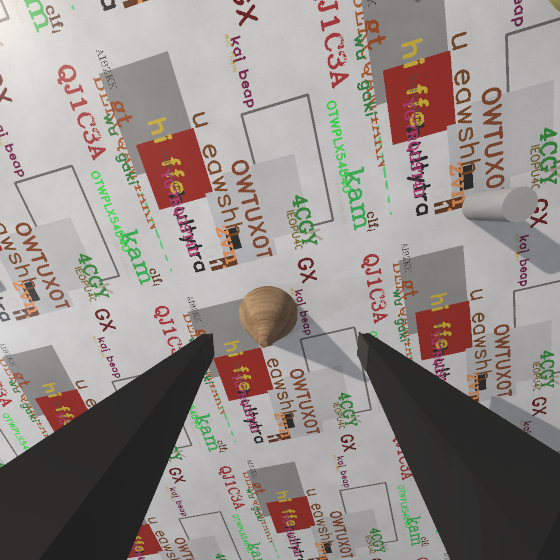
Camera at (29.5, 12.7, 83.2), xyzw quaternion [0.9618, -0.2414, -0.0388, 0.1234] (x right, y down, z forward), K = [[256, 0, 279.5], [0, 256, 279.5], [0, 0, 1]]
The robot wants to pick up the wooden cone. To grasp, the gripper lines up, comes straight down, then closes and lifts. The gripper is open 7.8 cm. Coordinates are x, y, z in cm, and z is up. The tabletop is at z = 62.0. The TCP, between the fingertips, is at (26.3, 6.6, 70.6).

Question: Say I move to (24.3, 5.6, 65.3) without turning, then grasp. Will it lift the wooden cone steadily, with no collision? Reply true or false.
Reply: true

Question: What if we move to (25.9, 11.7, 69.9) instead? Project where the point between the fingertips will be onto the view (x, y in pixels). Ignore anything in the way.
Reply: (232, 263)

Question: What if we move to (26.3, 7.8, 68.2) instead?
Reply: (275, 308)

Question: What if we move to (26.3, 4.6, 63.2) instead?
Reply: (296, 319)
